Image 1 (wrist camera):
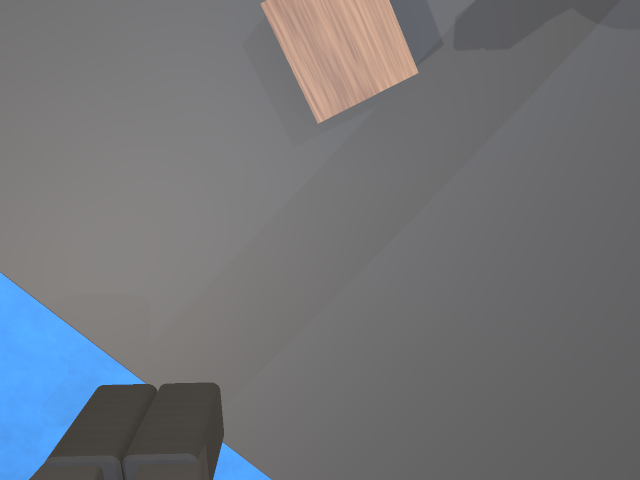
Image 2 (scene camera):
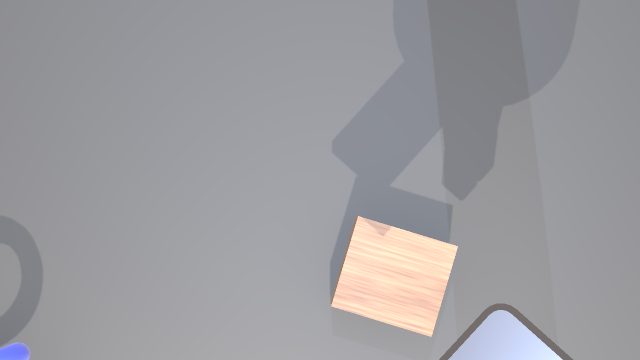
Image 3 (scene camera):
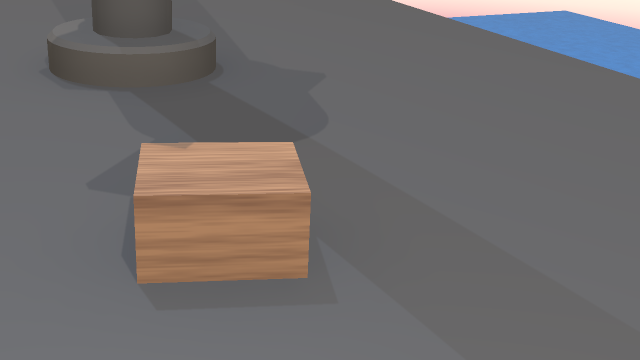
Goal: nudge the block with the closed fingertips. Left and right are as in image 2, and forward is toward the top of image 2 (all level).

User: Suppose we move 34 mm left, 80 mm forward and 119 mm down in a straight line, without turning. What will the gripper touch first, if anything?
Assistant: Nothing
